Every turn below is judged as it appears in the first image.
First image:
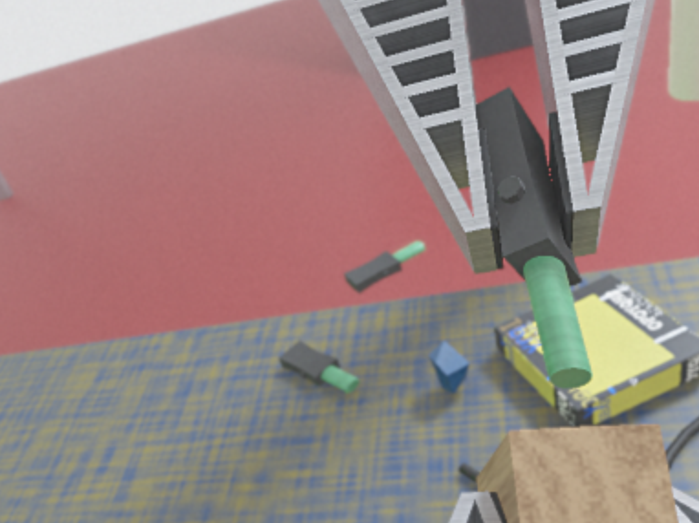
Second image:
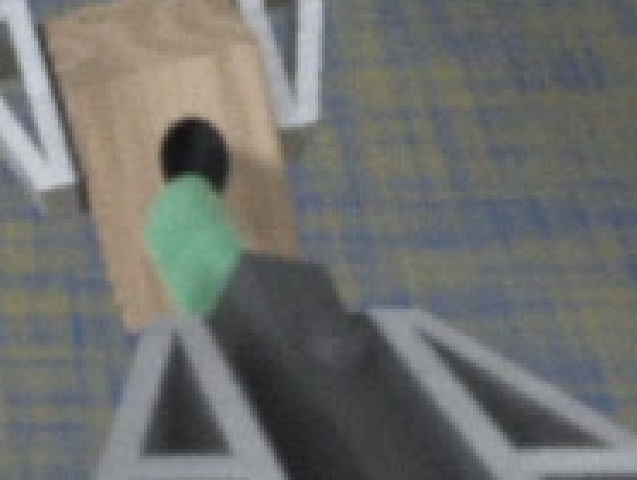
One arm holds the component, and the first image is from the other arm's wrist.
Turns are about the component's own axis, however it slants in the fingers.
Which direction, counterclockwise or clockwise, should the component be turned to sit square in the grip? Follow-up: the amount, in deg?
clockwise, 18°
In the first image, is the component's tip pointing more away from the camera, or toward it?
toward
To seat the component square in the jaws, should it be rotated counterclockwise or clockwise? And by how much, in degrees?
clockwise, 18°
